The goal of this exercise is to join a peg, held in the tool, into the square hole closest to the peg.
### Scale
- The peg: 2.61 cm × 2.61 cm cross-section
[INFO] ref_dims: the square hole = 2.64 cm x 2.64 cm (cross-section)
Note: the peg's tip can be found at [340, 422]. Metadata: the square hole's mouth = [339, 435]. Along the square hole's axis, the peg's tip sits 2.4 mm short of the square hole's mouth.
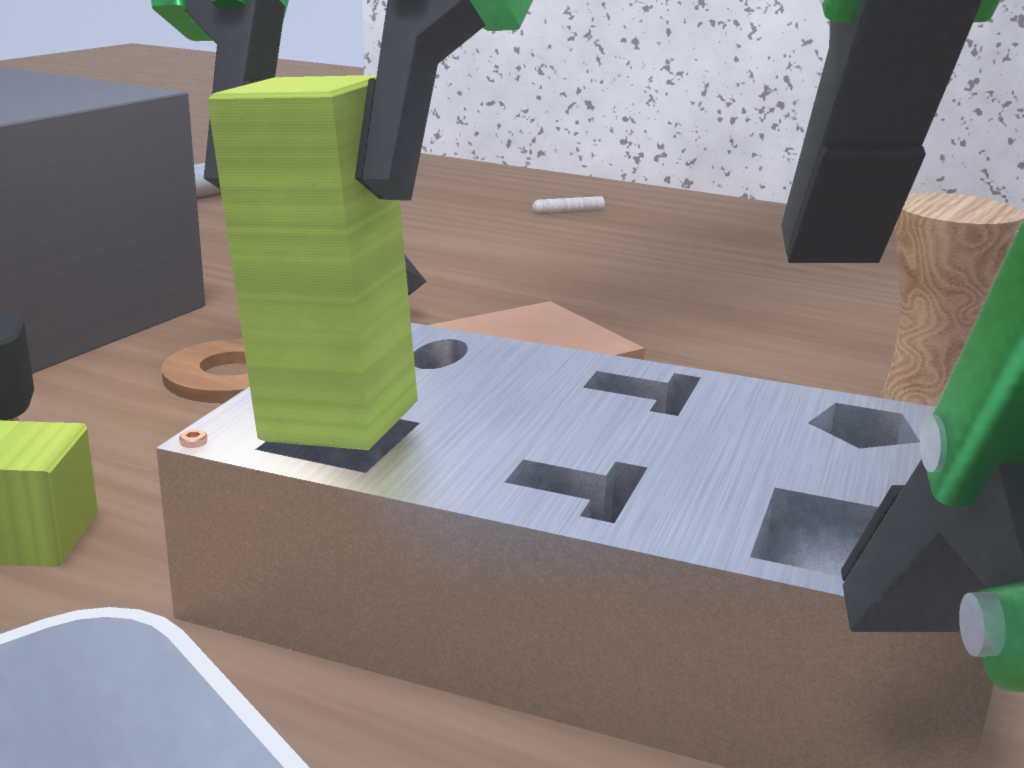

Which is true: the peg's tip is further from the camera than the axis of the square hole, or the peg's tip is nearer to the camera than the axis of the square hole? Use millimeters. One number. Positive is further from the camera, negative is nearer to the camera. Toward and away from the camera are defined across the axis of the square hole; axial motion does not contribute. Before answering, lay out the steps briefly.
Leading end at [340, 422], square hole at [339, 435]
Gap along the axis ≈ 2.4 mm
Pushed straight in, it lands at [340, 432]
Its miss has a component of 3.1 px further from the camera
Scale that way ≈ 1.98 px/mm
Offset = 3.1 / 1.98 = 1.6 mm
=> 1.6

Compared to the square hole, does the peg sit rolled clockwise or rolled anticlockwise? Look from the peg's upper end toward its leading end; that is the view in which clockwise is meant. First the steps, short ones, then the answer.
Across its leading end, its midline runs from [290, 419] to [391, 426]
Matched to the square hole, that would run from [292, 417] to [390, 428]
So it's rolled about 3° anticlockwise
=> Anticlockwise

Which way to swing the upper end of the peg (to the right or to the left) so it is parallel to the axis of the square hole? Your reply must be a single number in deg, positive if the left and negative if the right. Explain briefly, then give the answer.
Leading end at [340, 422]
50 mm back along its center line: [313, 196]
If it were straight, that would be at [332, 198]
The difference has a component of 19.1 px to the left
At about 5.01 px/mm, that's 19.1 / 5.01 = 3.8 mm
Its upper end leans asin(3.8 / 50) = 4° that way, so its leading end points to the right
=> -4

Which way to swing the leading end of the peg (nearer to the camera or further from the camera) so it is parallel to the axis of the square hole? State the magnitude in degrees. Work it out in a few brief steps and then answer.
If it were straight, the peg would be seen about 65° from end-on
It's seen about 68° from end-on
Its upper end leans 68 - 65 = 3° further from the camera, so its leading end points nearer to the camera
=> Further, 3 deg
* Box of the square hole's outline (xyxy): [254, 403, 420, 473]
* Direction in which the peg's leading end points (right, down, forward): [0.06, 0.93, 0.36]
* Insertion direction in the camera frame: [-0.03, 0.92, 0.39]
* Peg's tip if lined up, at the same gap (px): [339, 426]
